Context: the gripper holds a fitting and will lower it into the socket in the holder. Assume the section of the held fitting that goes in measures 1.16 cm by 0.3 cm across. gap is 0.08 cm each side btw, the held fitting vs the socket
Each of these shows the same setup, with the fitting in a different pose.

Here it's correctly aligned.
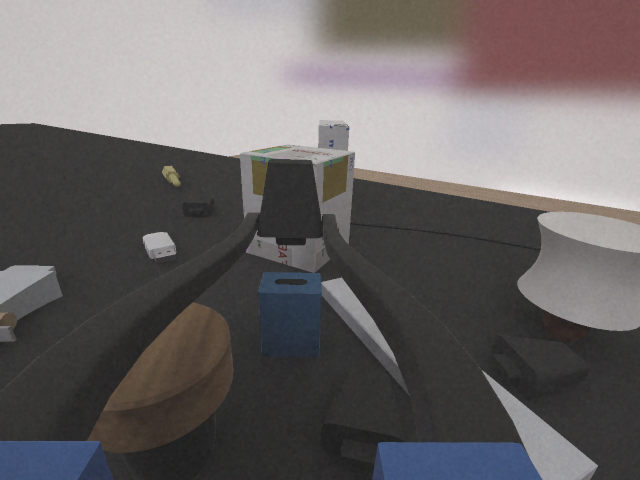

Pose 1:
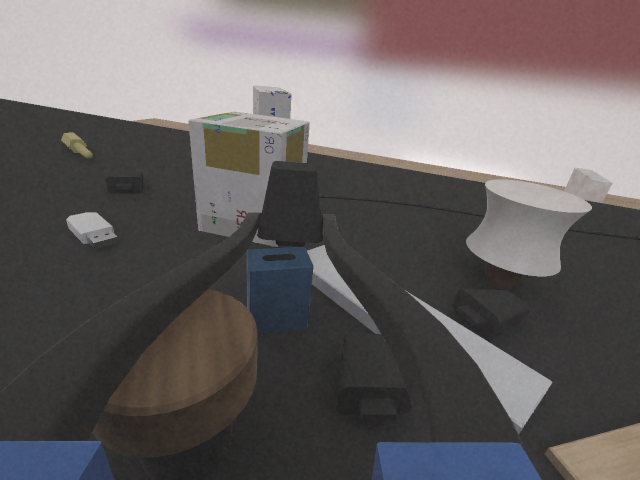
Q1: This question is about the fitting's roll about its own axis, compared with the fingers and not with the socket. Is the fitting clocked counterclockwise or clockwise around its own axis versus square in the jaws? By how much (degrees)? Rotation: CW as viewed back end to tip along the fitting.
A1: 0°

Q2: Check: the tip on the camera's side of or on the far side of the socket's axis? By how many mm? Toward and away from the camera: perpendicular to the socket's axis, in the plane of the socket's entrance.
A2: 0.2 mm to the far side

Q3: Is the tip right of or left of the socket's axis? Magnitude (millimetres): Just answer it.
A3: 4.1 mm right

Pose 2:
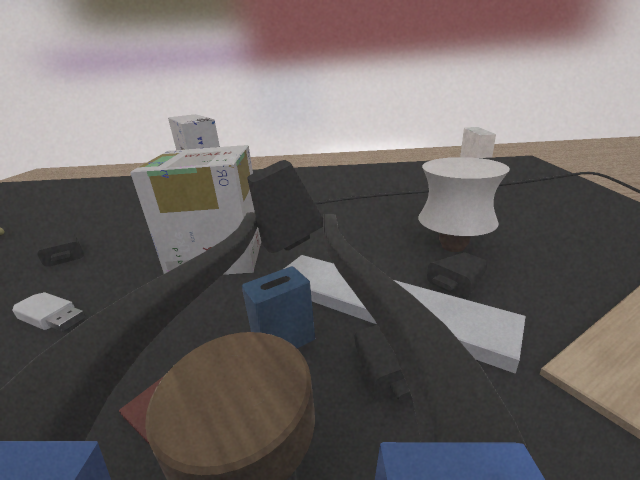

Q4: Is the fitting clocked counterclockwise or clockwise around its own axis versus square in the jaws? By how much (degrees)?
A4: 29° counterclockwise

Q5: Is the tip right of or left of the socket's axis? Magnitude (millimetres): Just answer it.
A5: 10.8 mm right

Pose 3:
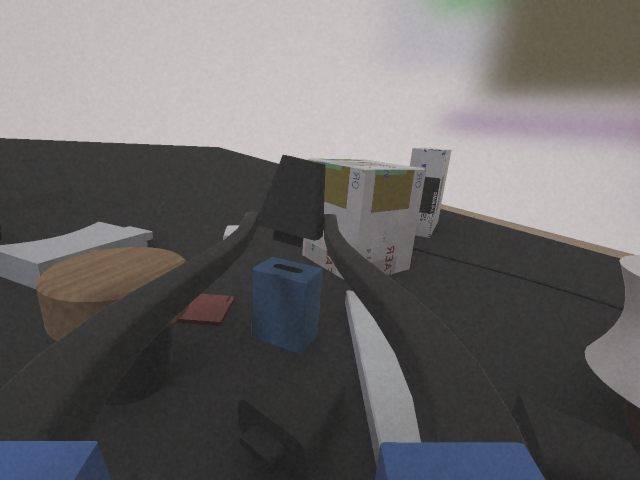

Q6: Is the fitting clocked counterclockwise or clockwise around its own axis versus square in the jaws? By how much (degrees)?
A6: 14° clockwise

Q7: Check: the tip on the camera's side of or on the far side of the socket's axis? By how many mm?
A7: 4.3 mm to the camera's side

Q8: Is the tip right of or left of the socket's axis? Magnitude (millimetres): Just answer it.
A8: 0.8 mm left

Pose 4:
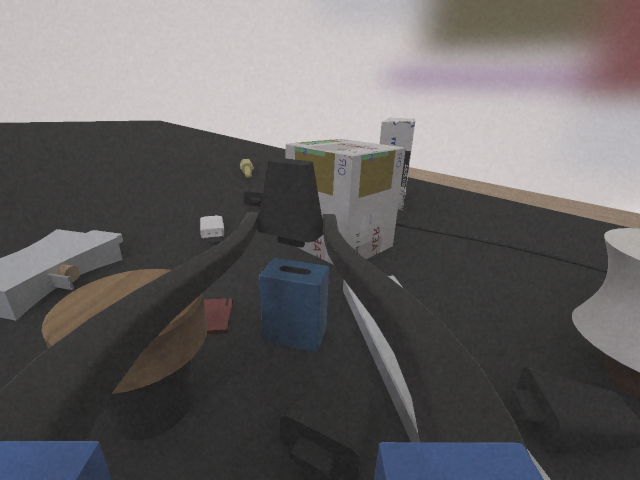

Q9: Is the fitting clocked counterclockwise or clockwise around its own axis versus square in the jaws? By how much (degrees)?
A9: 26° clockwise

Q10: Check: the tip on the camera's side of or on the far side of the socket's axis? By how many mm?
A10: 0.2 mm to the far side

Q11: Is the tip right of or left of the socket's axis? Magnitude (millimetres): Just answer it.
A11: 1.6 mm left

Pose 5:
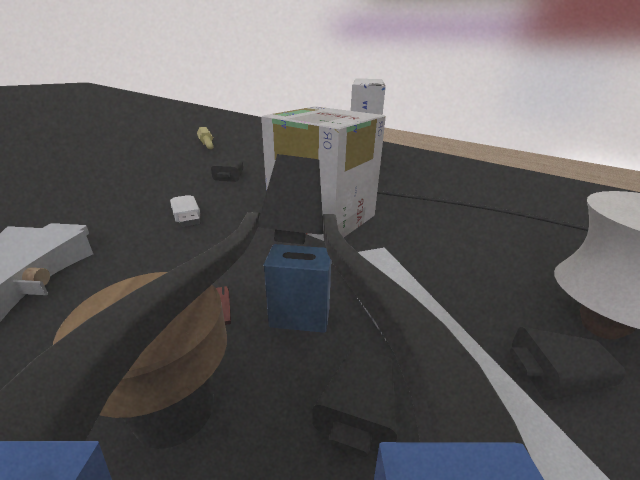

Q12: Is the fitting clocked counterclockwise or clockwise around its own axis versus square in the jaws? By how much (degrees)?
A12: 1° counterclockwise

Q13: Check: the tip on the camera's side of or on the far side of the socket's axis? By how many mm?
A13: 0.7 mm to the camera's side

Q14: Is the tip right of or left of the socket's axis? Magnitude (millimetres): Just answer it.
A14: 3.6 mm left

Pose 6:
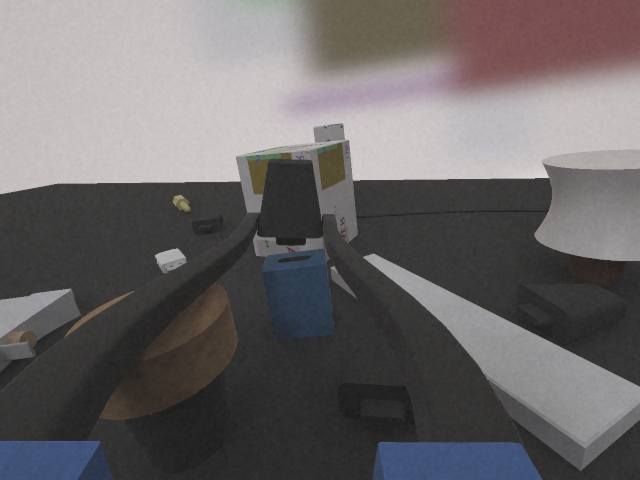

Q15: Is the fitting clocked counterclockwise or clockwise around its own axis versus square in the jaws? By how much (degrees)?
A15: 0°

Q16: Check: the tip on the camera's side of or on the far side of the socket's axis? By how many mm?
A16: 1.8 mm to the camera's side

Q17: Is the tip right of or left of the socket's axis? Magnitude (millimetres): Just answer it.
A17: 0.3 mm left

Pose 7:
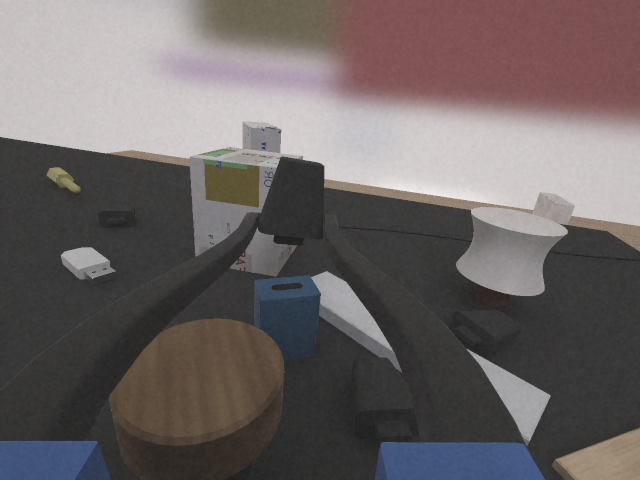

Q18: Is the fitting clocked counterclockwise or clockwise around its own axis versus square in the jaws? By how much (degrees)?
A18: 13° counterclockwise

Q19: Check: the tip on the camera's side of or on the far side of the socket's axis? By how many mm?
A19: 1.6 mm to the camera's side

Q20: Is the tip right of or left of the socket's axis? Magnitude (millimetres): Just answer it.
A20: 0.7 mm left
